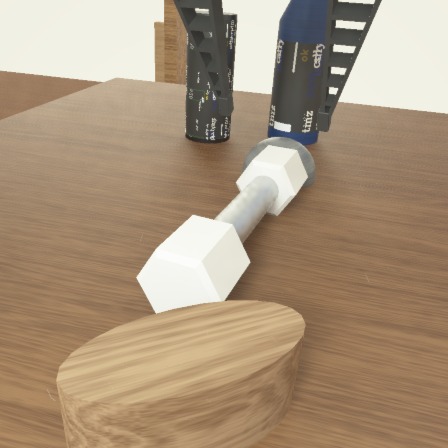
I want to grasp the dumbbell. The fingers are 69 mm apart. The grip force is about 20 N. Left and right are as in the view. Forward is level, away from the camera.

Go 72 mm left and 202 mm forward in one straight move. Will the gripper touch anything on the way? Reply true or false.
true
